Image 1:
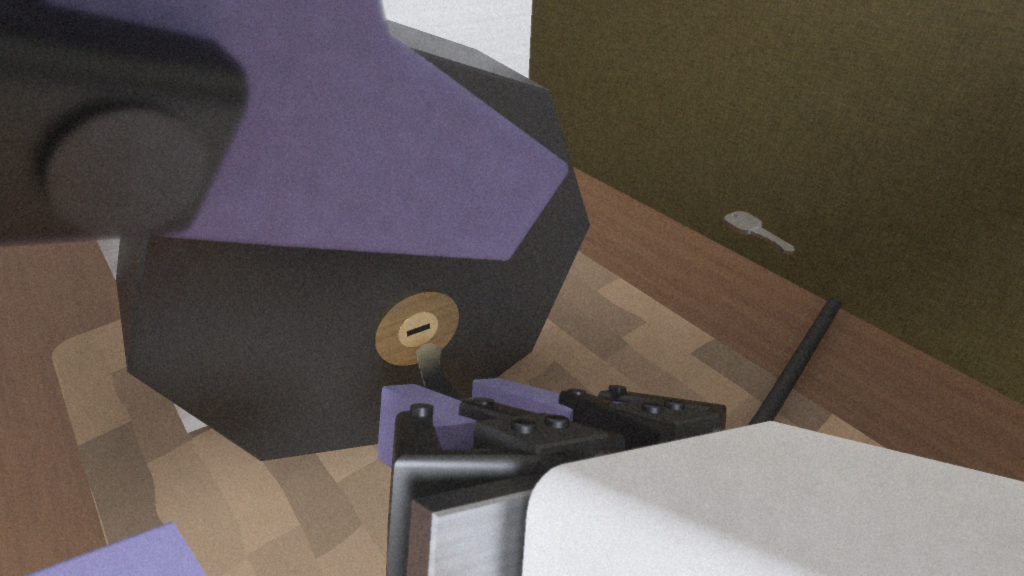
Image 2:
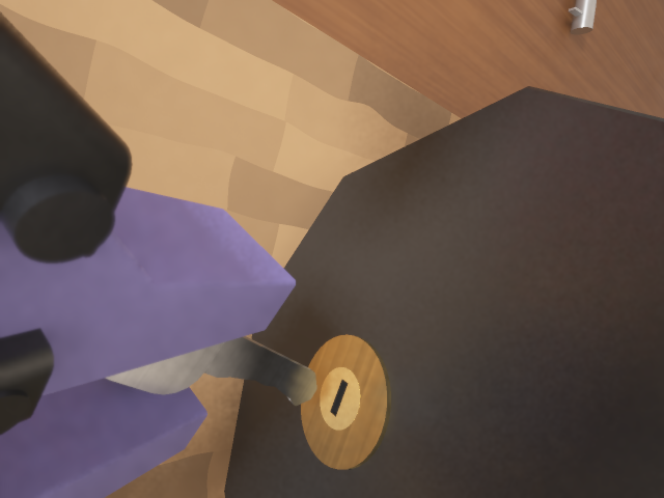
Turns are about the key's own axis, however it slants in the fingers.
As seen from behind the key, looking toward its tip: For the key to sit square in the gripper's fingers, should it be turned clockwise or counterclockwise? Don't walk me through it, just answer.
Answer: Clockwise
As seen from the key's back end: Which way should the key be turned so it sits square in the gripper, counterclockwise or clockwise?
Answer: Clockwise
